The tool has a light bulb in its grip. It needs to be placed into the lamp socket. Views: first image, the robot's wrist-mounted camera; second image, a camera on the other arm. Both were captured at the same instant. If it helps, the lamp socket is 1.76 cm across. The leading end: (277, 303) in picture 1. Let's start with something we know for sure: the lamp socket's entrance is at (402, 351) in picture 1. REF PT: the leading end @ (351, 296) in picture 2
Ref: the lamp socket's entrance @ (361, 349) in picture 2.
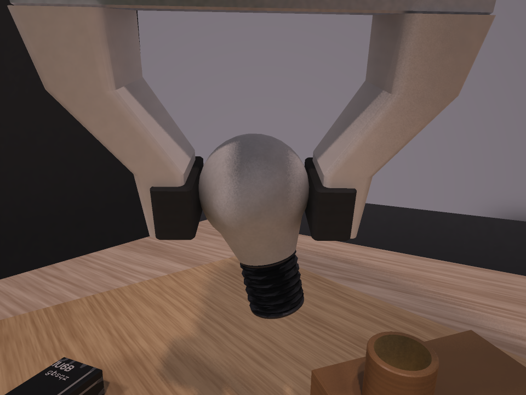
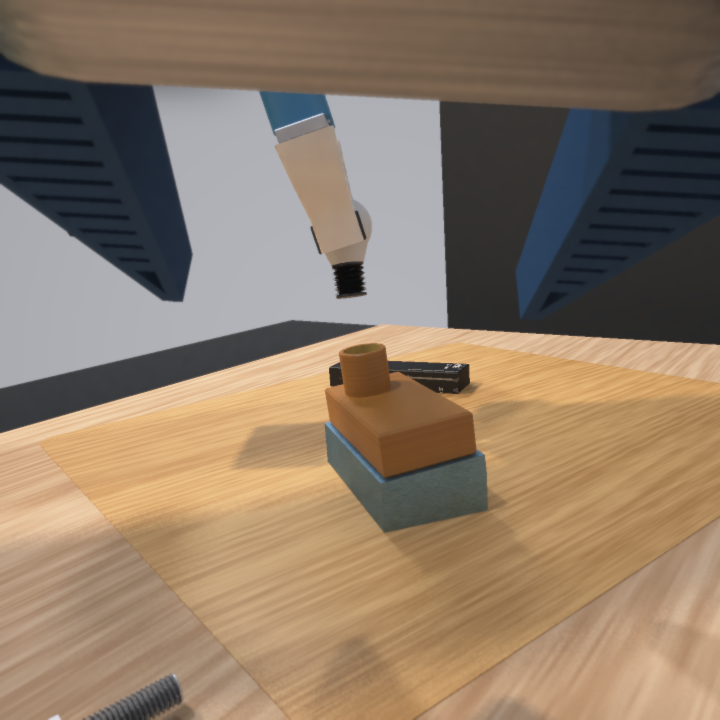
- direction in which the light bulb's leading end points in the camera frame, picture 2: [0.13, 0.99, 0.04]
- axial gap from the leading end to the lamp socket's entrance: 19 mm
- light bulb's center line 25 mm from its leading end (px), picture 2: (345, 248)
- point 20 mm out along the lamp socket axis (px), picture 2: (355, 306)
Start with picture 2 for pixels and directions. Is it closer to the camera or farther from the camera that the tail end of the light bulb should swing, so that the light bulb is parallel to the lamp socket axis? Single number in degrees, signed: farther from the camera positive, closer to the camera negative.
-12
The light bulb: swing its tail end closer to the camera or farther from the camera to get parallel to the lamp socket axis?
closer
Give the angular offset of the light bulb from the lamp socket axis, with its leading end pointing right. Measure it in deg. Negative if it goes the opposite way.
-1
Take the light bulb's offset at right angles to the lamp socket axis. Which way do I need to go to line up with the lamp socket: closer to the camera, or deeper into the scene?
Closer to the camera.
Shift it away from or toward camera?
Toward
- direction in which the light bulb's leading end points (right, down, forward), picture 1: [0.19, 0.95, 0.25]
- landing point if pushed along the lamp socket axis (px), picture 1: (276, 357)
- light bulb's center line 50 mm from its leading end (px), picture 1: (243, 138)
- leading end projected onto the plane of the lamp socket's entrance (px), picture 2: (356, 332)
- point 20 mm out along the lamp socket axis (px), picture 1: (409, 295)
